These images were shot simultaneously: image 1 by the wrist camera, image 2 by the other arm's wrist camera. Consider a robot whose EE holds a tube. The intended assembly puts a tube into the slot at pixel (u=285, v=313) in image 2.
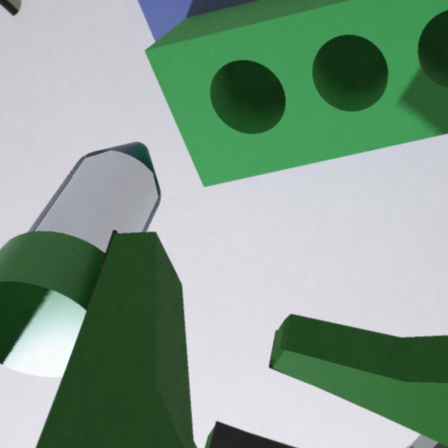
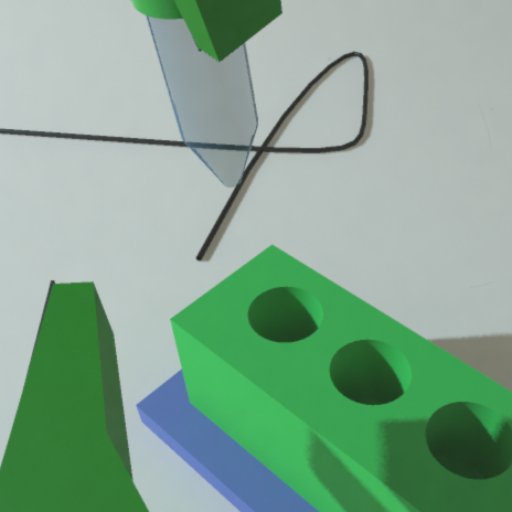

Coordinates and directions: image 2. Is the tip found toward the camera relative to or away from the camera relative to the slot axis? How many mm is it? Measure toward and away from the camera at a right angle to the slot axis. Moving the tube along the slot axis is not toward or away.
away, 15 mm

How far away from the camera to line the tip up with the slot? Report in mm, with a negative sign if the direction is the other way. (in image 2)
-15

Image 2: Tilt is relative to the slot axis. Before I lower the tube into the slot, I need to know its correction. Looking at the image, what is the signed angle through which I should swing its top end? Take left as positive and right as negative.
-5°

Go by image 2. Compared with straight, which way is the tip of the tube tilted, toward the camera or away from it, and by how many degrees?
Away from the camera, 4°

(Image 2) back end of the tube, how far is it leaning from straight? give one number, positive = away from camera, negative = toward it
-4°
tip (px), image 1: x=138, y=150
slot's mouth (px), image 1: x=248, y=98
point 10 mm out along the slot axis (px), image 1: x=240, y=110
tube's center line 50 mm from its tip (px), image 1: x=52, y=300
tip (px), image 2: x=231, y=181
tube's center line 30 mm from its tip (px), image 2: x=205, y=65
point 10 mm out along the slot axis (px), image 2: x=284, y=286
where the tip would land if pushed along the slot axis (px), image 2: x=241, y=275
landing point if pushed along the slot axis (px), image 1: x=177, y=105

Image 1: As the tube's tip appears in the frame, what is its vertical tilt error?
Tip tilted up

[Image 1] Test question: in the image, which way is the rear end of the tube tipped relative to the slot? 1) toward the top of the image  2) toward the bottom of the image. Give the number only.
2
